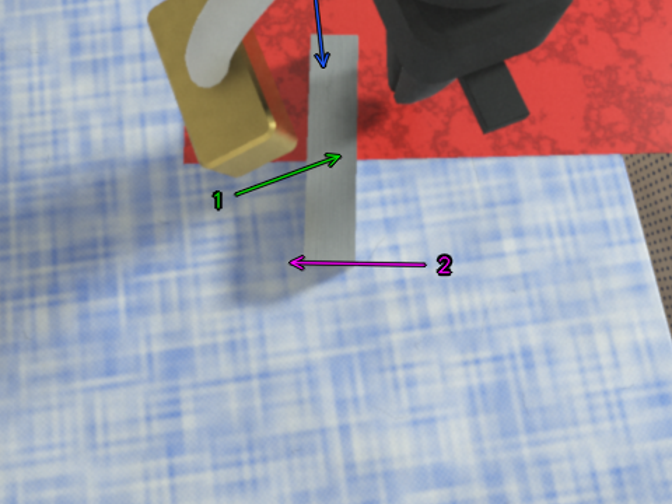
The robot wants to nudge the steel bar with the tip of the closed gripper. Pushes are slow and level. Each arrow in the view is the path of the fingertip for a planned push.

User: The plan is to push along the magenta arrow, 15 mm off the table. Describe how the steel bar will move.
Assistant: It slides, and turns clockwise by about 30° (seen from above).
